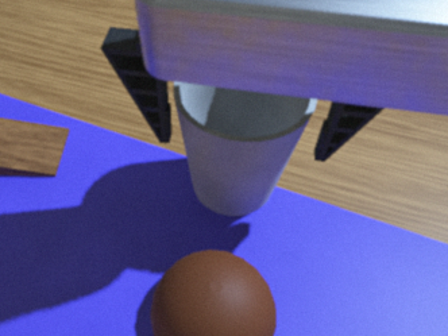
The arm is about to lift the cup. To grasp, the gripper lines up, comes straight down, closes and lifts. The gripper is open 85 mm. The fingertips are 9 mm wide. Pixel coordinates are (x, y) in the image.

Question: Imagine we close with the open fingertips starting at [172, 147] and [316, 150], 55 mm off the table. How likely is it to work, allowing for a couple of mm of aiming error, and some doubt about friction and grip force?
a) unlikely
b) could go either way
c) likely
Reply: c
